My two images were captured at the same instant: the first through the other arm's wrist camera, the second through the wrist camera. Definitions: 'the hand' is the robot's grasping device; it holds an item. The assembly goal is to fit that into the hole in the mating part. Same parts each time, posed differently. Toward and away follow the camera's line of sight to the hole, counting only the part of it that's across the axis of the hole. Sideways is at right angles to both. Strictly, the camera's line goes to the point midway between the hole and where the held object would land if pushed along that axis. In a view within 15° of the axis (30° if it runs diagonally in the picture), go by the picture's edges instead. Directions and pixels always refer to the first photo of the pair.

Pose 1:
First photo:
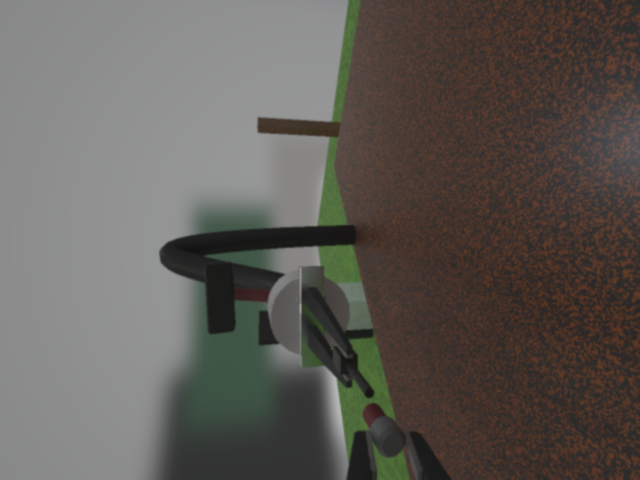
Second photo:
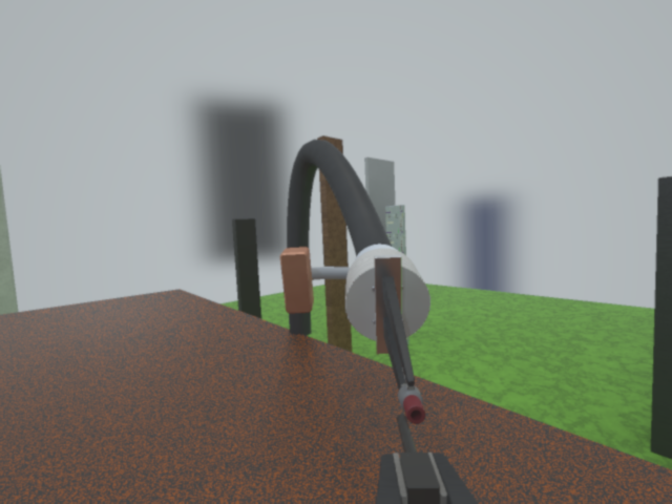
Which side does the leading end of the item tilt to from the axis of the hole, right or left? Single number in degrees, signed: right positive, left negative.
0
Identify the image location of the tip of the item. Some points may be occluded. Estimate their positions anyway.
(369, 393)
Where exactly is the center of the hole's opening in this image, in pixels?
(371, 412)

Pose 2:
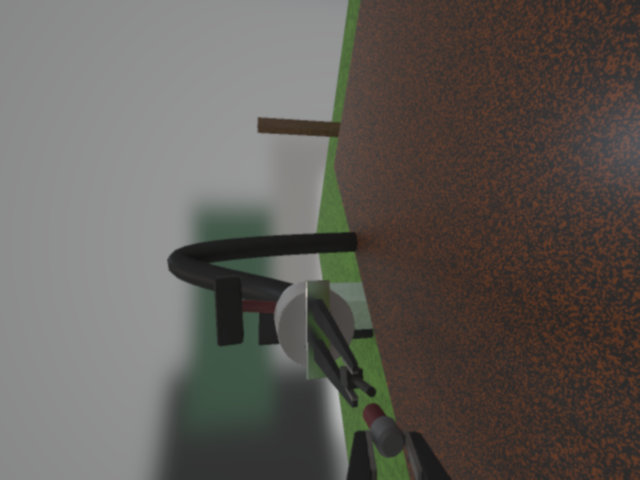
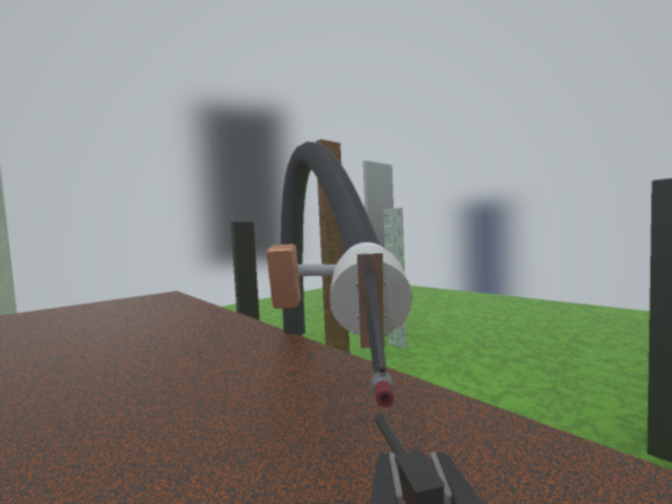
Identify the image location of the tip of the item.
(371, 391)
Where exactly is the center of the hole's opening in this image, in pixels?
(371, 412)

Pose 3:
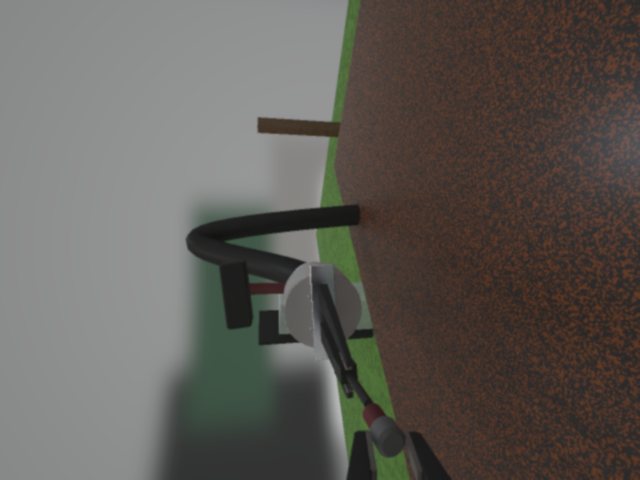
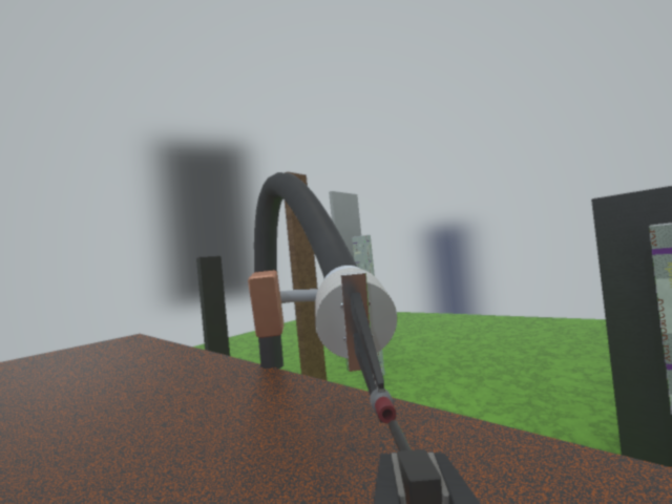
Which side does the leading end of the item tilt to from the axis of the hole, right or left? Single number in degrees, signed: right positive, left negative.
0
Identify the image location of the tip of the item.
(368, 404)
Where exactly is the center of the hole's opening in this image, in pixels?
(371, 412)

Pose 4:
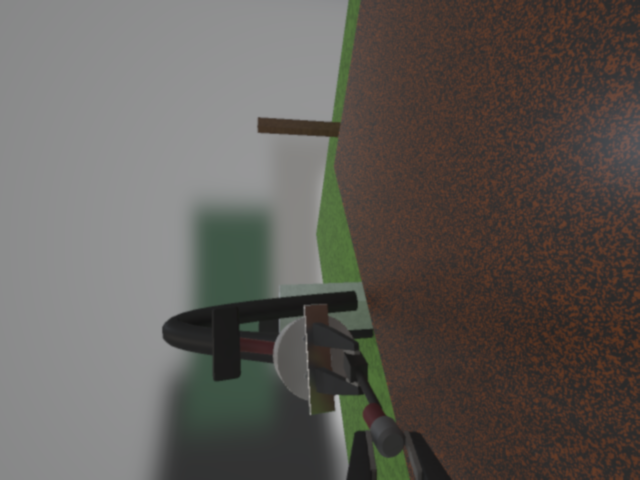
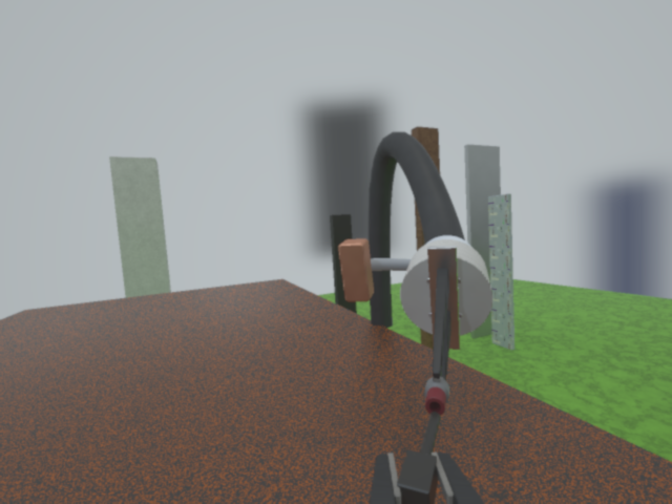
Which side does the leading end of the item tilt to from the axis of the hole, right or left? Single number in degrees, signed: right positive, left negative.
-5
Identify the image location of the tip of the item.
(377, 409)
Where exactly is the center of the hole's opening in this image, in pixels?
(371, 412)

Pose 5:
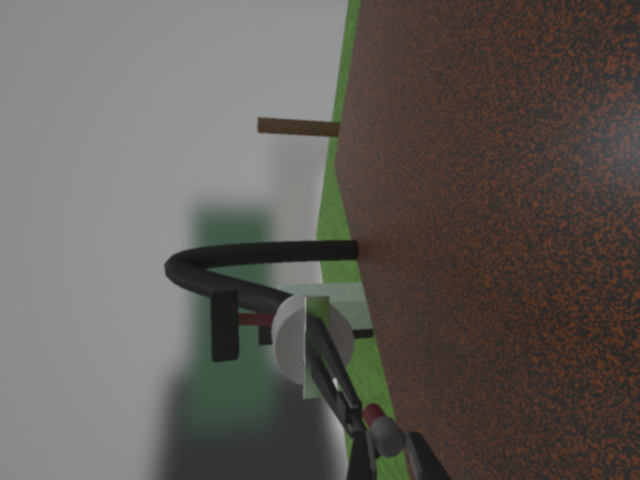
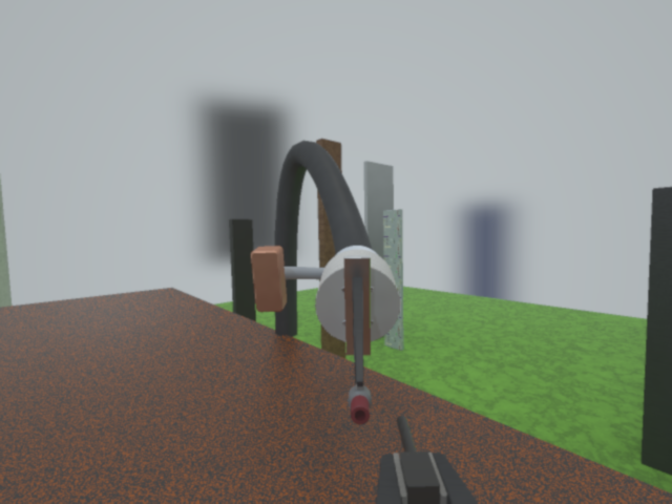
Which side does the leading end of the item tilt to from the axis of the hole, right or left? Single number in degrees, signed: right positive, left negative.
1
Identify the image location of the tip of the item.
(376, 454)
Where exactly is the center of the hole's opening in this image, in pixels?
(371, 412)
